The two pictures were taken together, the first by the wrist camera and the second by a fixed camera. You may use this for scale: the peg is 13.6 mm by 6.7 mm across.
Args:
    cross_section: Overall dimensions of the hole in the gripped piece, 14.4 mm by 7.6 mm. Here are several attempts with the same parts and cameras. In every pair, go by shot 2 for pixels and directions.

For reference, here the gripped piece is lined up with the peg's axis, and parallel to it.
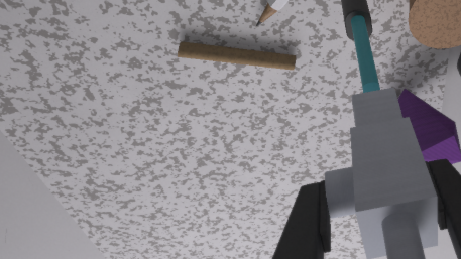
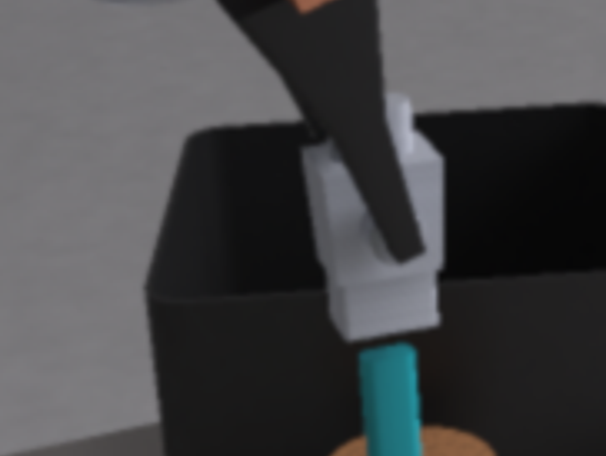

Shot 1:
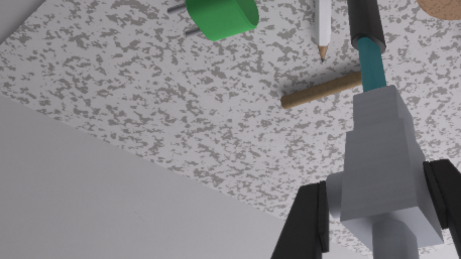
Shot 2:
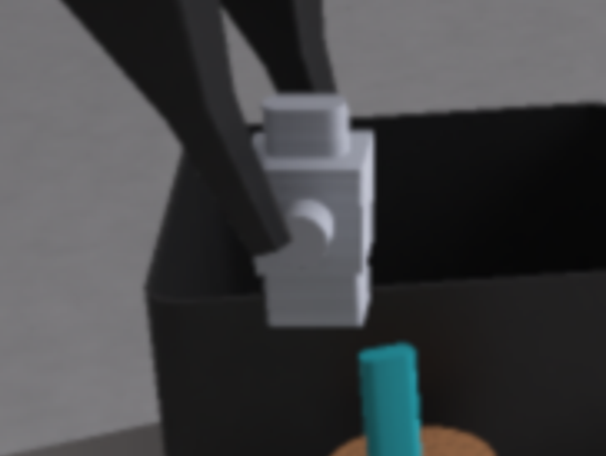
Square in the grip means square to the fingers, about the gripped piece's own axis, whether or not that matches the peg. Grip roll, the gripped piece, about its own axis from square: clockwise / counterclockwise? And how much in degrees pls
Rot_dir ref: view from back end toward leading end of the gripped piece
counterclockwise, 15.8 deg

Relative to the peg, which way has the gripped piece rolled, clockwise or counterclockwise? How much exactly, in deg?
clockwise, 21.6 deg

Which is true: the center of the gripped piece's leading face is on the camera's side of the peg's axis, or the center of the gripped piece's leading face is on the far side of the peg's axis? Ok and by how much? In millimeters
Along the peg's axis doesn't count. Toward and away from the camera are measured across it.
far side, 9 mm

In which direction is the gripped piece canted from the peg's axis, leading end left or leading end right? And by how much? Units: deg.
left, 0.9 deg

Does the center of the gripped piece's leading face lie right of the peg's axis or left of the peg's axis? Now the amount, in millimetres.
left, 16 mm
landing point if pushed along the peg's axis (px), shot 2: (322, 342)

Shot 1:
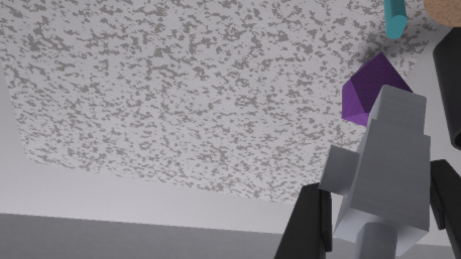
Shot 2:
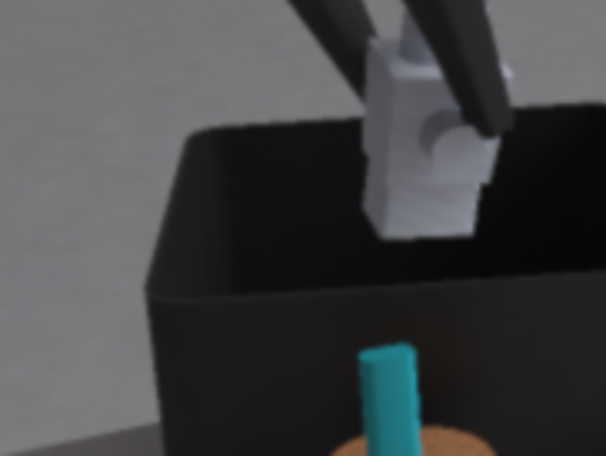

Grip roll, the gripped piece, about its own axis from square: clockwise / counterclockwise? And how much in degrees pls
clockwise, 18.3 deg

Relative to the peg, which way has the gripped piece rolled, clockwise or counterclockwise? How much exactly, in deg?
counterclockwise, 1.6 deg

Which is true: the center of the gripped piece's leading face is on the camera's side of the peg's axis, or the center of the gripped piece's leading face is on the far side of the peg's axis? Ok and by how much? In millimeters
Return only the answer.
far side, 3 mm

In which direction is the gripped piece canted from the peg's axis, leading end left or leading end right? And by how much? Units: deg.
left, 10.5 deg

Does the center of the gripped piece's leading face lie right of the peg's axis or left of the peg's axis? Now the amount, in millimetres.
right, 10 mm
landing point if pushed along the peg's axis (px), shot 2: (425, 344)
